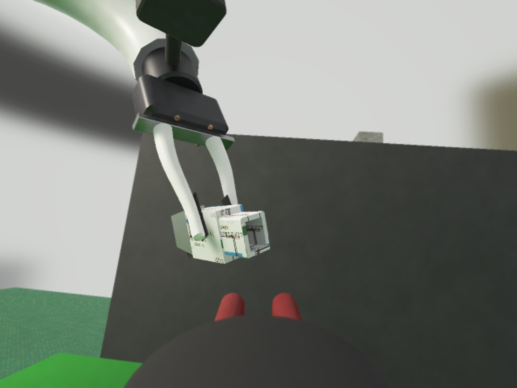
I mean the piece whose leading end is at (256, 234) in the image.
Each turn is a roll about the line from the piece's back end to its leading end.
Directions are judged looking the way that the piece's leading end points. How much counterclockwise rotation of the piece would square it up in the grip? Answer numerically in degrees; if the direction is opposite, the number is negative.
13

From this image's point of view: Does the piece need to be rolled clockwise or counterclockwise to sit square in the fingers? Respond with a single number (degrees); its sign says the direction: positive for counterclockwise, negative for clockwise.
-13
